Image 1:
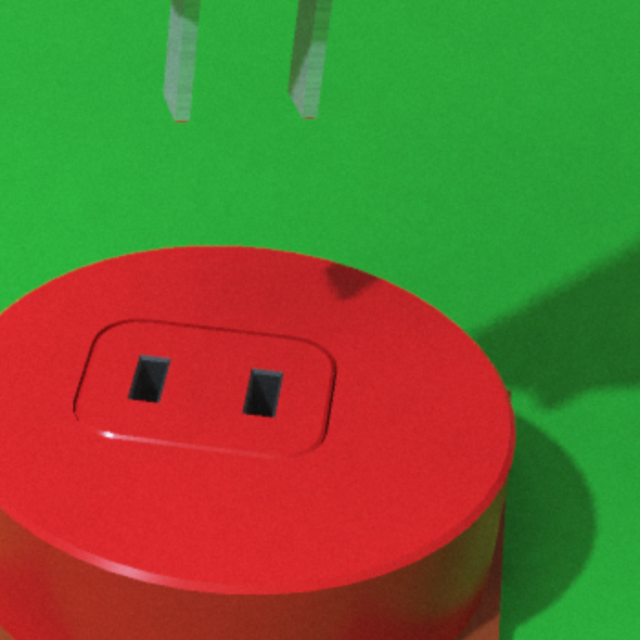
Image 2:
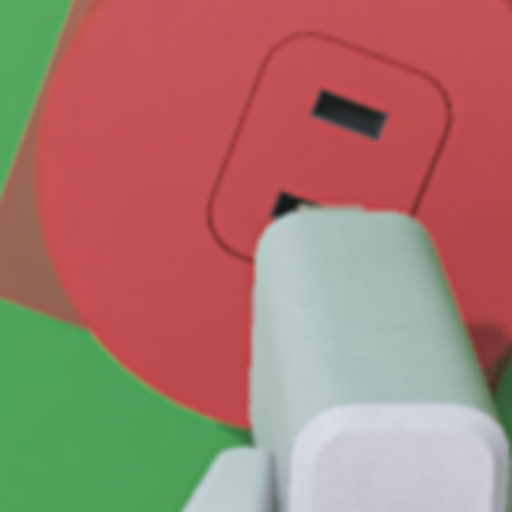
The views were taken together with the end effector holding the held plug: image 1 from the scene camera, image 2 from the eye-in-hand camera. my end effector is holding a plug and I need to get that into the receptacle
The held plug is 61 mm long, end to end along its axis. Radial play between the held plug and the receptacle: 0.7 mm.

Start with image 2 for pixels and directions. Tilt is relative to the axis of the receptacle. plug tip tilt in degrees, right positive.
-5
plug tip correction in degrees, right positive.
5
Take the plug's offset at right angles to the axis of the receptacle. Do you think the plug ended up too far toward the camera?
No
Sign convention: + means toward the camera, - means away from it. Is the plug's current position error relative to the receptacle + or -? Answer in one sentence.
The error is -.
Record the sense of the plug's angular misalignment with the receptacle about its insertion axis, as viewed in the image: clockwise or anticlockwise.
anticlockwise
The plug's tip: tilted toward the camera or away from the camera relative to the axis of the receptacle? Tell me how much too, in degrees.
Toward, 3°
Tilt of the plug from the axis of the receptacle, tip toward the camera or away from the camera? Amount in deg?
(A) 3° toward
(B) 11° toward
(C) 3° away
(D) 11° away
A
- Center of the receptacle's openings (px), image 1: x=205, y=385
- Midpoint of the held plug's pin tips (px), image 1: x=238, y=109
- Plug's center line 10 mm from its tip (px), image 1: x=249, y=13
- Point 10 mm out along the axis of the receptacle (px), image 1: x=211, y=312
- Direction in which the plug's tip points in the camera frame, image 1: [0.00, 0.82, 0.58]
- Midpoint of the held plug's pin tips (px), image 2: x=326, y=272
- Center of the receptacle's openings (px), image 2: x=329, y=165
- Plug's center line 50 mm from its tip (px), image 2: x=381, y=494
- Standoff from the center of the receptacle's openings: 35.2 mm
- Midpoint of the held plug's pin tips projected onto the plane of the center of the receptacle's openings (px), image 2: x=324, y=176
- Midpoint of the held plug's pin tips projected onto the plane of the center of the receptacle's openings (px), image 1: x=217, y=387
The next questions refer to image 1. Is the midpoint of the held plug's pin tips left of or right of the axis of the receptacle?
Right
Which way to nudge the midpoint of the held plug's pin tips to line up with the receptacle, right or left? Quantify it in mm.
Left, 1.3 mm
